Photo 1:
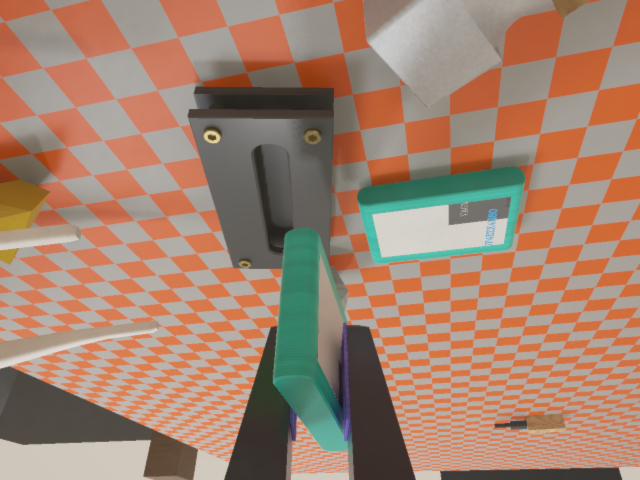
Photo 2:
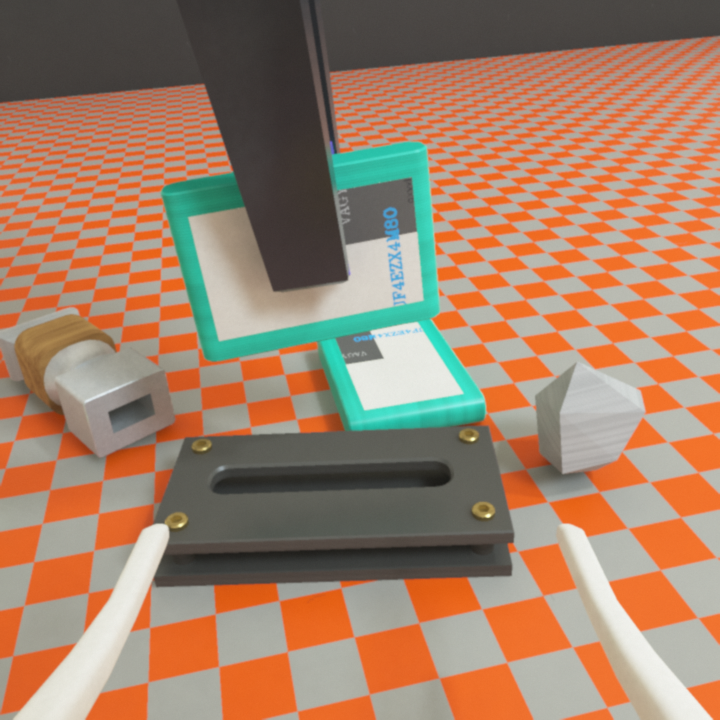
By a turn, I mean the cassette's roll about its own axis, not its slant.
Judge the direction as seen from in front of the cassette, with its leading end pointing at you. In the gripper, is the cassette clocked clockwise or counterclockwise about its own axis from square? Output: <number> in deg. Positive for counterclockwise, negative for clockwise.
-12

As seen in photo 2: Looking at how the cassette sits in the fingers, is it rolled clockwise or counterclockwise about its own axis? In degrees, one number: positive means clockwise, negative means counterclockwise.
-12

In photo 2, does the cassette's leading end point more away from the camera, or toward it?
Away

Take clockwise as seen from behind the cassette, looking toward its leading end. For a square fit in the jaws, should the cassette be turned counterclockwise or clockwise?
Clockwise

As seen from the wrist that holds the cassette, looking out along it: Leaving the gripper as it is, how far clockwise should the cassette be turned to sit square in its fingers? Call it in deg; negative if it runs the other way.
12
